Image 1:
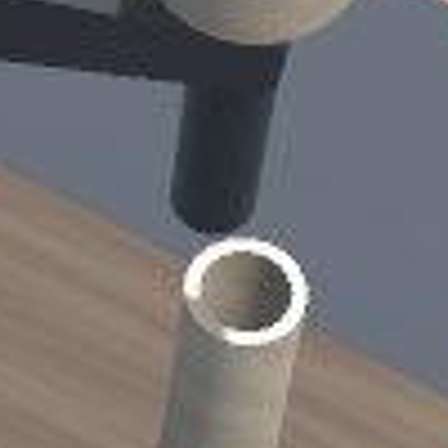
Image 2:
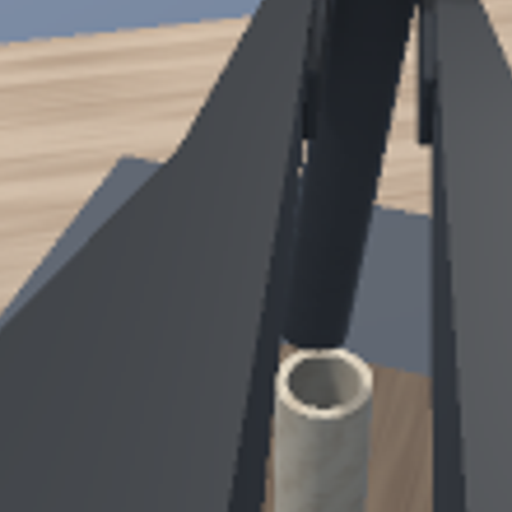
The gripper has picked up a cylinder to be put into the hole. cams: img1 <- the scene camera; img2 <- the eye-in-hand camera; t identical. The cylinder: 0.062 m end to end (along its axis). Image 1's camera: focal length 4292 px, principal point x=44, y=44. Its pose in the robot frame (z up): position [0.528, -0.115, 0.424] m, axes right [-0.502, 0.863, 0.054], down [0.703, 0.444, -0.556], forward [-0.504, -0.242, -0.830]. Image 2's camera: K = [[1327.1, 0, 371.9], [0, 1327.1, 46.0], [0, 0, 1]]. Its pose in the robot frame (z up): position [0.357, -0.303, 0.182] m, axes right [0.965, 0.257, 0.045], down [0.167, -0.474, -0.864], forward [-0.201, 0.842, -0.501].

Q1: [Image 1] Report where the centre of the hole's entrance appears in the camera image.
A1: x=245, y=291
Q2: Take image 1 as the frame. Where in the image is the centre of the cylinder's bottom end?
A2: x=213, y=195
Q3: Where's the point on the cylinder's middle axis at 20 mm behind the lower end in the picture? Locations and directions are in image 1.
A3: x=228, y=102
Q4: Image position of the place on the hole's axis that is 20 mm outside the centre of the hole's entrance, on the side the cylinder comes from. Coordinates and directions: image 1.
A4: x=265, y=182
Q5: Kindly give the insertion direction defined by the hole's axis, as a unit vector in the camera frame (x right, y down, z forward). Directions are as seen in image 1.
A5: [-0.05, 0.56, 0.83]
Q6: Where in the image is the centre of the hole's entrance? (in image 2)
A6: x=324, y=381
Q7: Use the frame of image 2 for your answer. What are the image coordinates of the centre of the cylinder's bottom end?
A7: x=312, y=327
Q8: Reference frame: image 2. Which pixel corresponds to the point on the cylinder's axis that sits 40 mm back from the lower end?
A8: x=369, y=21
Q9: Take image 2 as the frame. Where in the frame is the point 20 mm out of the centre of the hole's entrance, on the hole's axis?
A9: x=329, y=252
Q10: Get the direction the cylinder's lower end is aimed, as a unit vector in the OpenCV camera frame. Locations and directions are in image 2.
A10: [-0.16, 0.86, 0.48]
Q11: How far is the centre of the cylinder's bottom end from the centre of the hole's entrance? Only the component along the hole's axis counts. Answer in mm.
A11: 13.0 mm
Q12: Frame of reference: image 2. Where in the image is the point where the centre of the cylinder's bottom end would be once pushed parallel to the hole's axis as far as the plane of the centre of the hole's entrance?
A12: x=310, y=410
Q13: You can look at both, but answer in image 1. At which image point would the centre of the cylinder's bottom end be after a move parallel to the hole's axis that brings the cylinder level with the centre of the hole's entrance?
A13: x=201, y=265
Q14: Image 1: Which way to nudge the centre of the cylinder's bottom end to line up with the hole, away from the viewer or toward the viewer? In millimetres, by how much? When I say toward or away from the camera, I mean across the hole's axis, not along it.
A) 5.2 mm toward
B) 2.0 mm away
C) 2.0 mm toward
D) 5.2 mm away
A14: C
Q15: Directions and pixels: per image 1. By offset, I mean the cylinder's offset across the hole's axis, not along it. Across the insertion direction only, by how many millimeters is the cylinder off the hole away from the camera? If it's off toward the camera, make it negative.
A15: +2.0 mm
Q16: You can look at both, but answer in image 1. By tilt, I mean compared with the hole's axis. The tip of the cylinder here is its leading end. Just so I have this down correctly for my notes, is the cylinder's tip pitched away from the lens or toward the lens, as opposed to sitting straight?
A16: Away
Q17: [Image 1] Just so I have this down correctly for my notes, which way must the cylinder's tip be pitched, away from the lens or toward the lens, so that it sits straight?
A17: Toward
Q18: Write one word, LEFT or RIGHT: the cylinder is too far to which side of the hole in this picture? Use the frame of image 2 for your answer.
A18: LEFT
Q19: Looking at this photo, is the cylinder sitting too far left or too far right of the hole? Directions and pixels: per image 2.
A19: It's sitting too far left.
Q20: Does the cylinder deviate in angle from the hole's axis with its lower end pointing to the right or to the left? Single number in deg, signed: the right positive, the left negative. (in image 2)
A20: -6.8
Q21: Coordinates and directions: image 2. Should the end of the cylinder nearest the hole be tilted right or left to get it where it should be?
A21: right
